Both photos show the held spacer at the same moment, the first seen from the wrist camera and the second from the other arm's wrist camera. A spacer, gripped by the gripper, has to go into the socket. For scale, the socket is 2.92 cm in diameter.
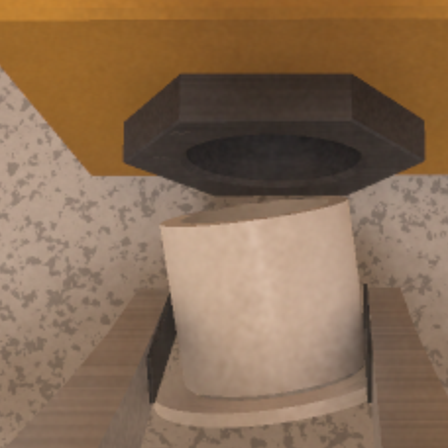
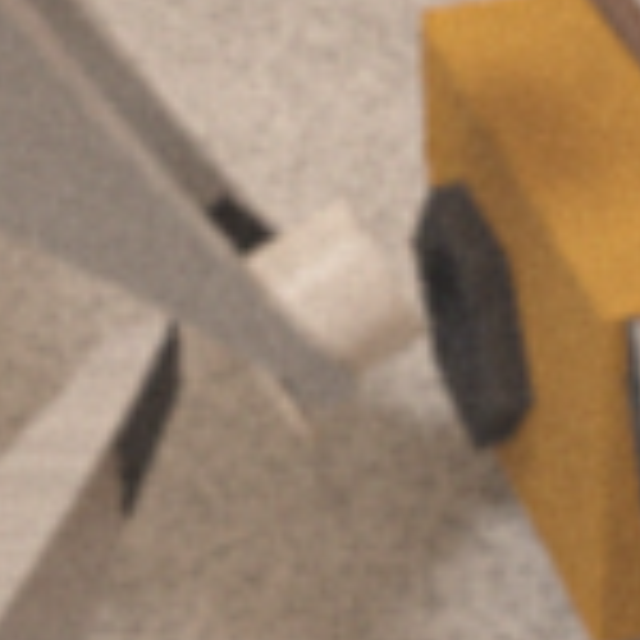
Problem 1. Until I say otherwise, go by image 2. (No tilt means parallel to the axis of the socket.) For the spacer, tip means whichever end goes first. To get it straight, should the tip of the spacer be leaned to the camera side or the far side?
Lean it 8° to the far side.
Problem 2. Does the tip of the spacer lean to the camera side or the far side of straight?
It leans to the camera side, by 8°.
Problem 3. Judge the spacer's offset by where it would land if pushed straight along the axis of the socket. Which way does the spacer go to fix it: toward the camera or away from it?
Away from the camera, 8 mm.
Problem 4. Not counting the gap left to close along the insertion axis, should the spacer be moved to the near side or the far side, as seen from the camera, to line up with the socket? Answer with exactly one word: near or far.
far
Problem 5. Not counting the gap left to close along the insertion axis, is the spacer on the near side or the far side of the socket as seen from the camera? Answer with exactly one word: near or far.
near
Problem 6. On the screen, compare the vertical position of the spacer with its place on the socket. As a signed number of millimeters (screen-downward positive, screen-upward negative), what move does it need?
+12 mm
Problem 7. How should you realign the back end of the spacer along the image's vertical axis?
Tilt it up
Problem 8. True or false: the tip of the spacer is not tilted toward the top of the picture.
False
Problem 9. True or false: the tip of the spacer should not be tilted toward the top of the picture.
True
